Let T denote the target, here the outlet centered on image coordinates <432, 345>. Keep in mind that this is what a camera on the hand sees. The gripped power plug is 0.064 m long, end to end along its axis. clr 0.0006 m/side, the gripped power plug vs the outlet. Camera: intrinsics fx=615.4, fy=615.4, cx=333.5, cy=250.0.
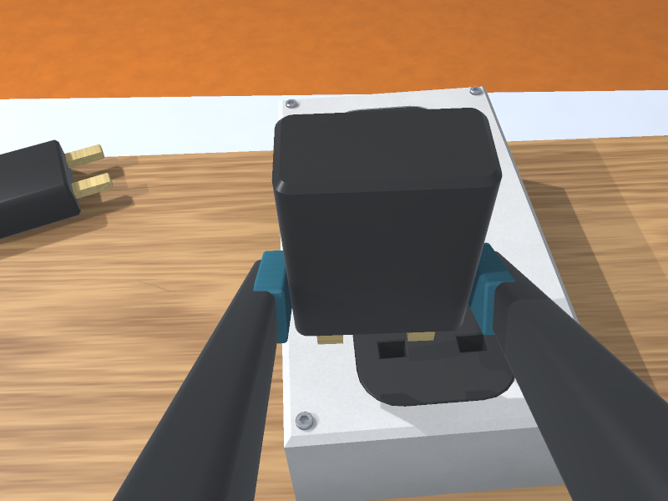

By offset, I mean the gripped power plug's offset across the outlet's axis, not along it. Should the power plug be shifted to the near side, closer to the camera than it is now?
No

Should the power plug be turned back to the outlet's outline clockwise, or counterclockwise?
counterclockwise

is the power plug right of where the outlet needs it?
no

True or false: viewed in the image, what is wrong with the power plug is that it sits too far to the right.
False

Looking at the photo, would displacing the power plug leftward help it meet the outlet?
No

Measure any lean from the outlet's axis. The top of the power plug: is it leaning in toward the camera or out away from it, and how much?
In toward the camera, 4 degrees
